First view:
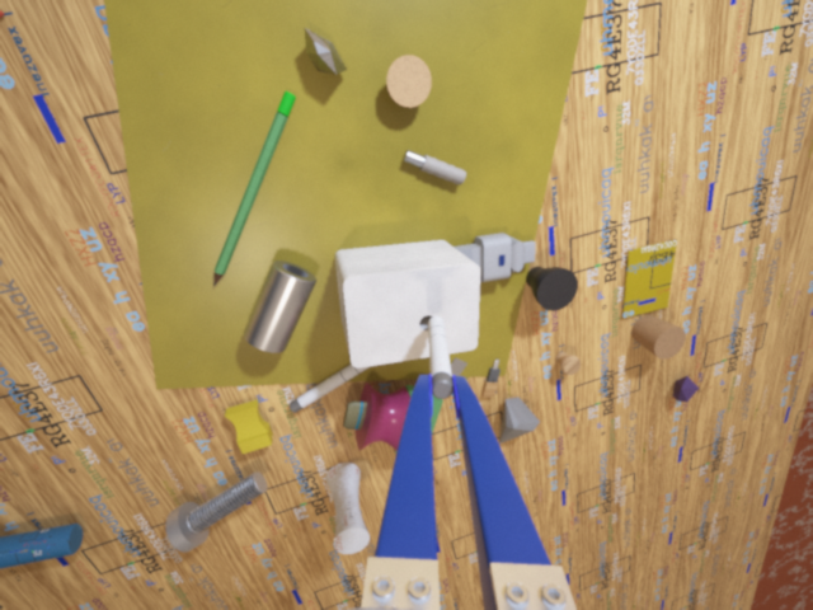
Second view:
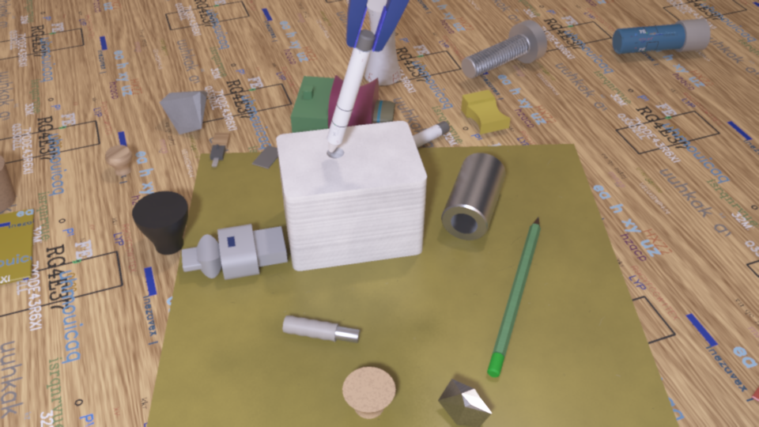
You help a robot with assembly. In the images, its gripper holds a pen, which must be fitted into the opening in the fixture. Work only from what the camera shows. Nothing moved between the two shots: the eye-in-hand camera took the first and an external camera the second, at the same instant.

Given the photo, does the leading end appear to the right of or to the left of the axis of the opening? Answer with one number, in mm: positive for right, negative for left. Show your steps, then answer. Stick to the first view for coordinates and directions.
Leading end at (435, 316), opening at (427, 323)
Gap along the axis ≈ 4.4 mm
Pushed straight in, it lands at (433, 314)
Its miss has a component of 5.8 px right
Scale that way ≈ 1.39 px/mm
Offset = 5.8 / 1.39 = 4.2 mm
Answer: 4.2

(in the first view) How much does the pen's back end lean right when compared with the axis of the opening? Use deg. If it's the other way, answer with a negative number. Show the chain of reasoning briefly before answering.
Leading end at (435, 316)
50 mm back along its center line: (438, 348)
If it were straight, that would be at (461, 351)
The difference has a component of 22.2 px left
At about 1.68 px/mm, that's 22.2 / 1.68 = 13.2 mm
Its back end leans asin(13.2 / 50) = 15° that way, so its leading end points right
Answer: -15

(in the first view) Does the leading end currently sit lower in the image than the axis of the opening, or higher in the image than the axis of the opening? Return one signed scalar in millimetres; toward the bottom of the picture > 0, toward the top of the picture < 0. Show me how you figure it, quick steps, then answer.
Leading end at (435, 316), opening at (427, 323)
Gap along the axis ≈ 4.4 mm
Pushed straight in, it lands at (433, 314)
Its miss has a component of 8.4 px toward the top of the picture
Scale that way ≈ 1.31 px/mm
Offset = 8.4 / 1.31 = 6.4 mm
Answer: -6.4

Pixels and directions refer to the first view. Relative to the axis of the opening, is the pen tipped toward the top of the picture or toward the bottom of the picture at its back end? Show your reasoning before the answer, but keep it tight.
Leading end at (435, 316)
50 mm back along its center line: (438, 348)
If it were straight, that would be at (461, 351)
The difference has a component of 4.0 px toward the top of the picture
At about 1.55 px/mm, that's 4.0 / 1.55 = 2.6 mm
Its back end leans asin(2.6 / 50) = 3° that way, so its leading end points toward the bottom of the picture
Answer: up
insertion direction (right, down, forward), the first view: [-0.23, -0.37, 0.90]
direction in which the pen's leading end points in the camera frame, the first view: [0.03, -0.34, 0.94]
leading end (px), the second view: (330, 154)
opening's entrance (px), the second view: (335, 152)
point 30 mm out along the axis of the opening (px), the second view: (333, 116)
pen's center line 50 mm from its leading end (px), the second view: (348, 94)
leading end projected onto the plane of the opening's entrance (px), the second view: (330, 159)
